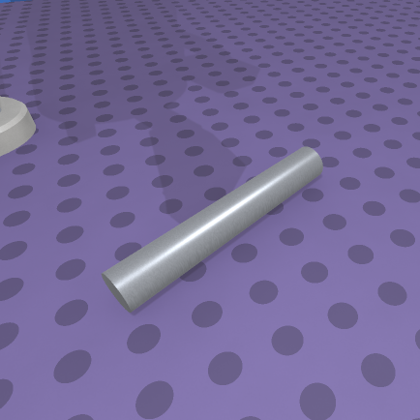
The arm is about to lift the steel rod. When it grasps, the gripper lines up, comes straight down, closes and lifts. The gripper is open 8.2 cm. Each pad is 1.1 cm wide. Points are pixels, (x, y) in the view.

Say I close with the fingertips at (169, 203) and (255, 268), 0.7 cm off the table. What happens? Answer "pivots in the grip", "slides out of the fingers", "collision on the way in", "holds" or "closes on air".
holds
